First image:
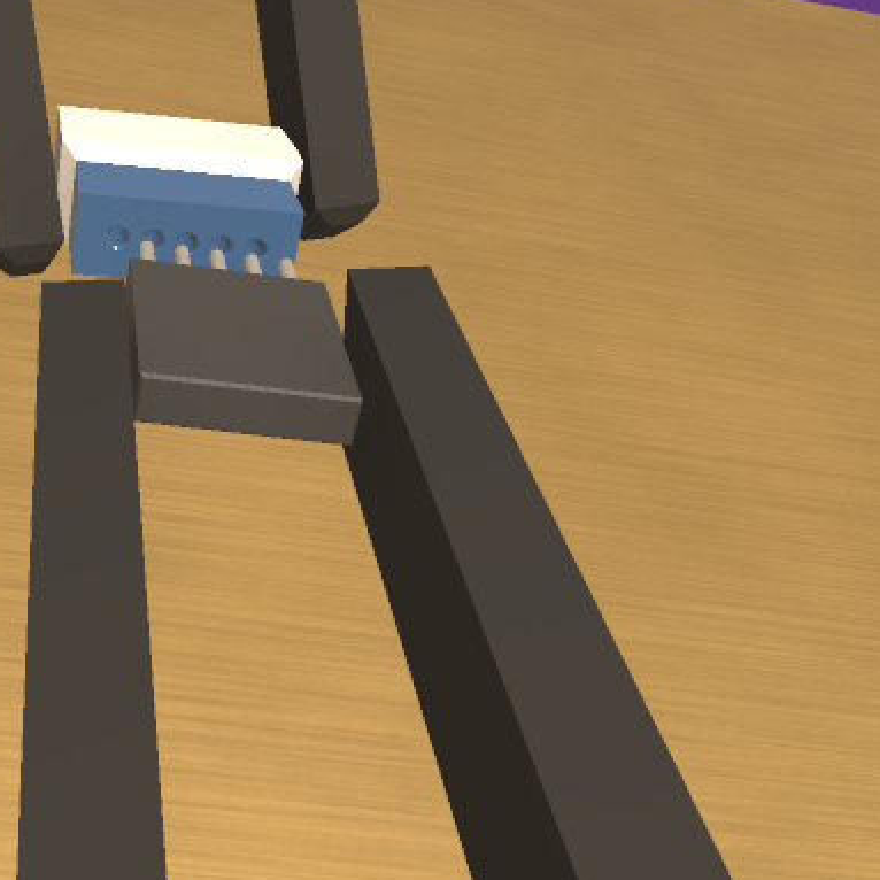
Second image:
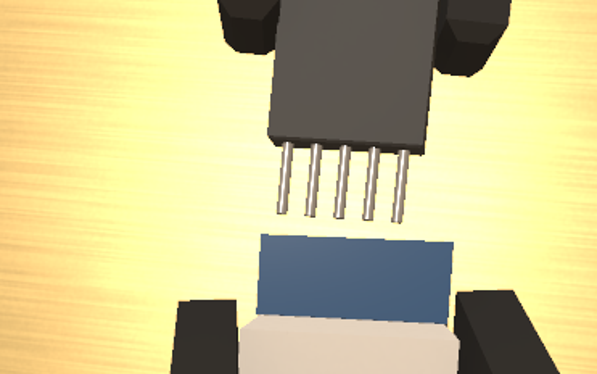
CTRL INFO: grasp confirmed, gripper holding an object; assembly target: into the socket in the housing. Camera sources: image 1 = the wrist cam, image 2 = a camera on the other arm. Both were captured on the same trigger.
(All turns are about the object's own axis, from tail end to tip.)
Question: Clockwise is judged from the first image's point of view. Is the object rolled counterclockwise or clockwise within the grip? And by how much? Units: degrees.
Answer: Clockwise, 10°
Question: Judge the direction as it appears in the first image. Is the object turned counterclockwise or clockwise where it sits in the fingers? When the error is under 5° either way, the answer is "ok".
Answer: Clockwise
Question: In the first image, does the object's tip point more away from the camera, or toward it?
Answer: Away
